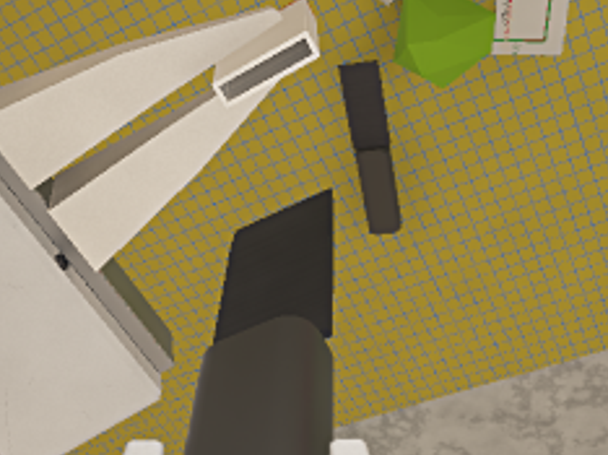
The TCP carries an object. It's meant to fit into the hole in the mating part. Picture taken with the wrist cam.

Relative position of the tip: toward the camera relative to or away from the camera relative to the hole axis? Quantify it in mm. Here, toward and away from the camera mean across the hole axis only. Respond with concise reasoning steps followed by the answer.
Tip at (283, 211), hole at (265, 70)
Gap along the axis ≈ 63.2 mm
Pushed straight in, it lands at (282, 102)
Its miss has a component of 31.6 px away from the camera
Scale that way ≈ 3.89 px/mm
Offset = 31.6 / 3.89 = 8.1 mm
So: 8.1 mm away
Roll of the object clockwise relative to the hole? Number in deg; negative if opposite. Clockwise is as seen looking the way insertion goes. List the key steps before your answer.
Across its tip, its midline runs from (236, 232) to (331, 189)
Matched to the hole, that would run from (237, 233) to (330, 188)
So it's rolled about 2° clockwise
So: 2
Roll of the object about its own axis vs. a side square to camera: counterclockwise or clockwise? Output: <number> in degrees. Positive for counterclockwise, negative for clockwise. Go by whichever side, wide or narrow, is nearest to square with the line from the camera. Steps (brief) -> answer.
Across its tip, its midline runs from (236, 232) to (331, 189)
Square to the camera, that would run from (229, 204) to (336, 217)
So it's rolled about 33° counterclockwise
So: 33
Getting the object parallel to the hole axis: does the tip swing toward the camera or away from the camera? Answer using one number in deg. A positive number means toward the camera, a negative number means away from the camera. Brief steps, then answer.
If it were straight, the object would be seen about 26° from end-on
It's seen about 28° from end-on
Its rear end leans 28 - 26 = 2° away from the camera, so its tip points toward the camera
So: -2
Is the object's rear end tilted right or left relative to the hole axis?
Left
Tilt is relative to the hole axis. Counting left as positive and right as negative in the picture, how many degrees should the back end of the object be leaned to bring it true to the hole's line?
-3°
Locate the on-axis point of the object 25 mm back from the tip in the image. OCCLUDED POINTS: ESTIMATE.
(276, 275)
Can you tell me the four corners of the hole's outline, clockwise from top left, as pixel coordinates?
(218, 86), (304, 37), (313, 54), (227, 102)
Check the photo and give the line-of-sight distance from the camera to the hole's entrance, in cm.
25.3 cm
